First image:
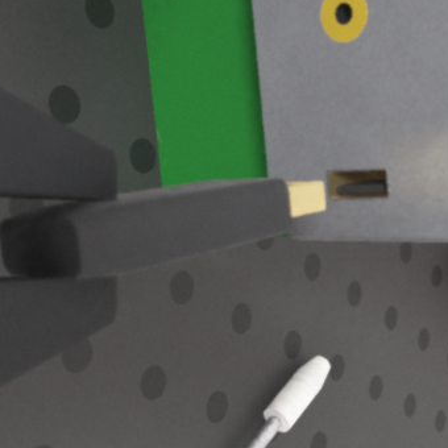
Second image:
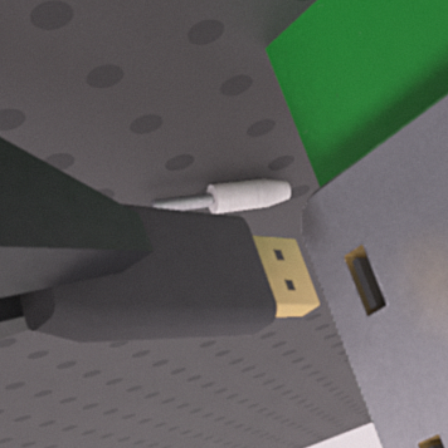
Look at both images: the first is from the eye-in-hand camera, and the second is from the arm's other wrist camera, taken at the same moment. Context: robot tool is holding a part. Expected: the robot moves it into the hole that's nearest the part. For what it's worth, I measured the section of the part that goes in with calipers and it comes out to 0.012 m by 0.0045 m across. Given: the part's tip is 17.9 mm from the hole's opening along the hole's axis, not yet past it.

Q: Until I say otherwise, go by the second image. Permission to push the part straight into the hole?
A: Yes. It's lined up and straight, so push it straight in.
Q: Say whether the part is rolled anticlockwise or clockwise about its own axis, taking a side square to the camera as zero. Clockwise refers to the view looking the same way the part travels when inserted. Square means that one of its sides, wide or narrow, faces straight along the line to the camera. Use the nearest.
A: Anticlockwise
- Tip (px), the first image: [294, 196]
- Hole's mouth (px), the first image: [357, 184]
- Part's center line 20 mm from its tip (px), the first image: [208, 213]
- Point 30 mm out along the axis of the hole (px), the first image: [245, 206]
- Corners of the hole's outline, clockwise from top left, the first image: [327, 172], [386, 169], [388, 197], [330, 198]
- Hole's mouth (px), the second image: [365, 280]
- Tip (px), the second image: [298, 277]
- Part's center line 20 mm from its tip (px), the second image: [207, 274]
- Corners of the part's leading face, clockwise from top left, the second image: [277, 251], [296, 238], [321, 304], [301, 316]
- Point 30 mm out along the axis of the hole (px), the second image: [245, 275]
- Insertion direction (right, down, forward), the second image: [0.65, 0.03, 0.76]
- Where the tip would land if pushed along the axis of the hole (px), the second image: [365, 280]
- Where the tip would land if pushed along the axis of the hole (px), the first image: [357, 184]
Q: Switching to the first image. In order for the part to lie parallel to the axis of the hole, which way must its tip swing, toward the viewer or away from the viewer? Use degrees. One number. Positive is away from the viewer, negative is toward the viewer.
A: 0
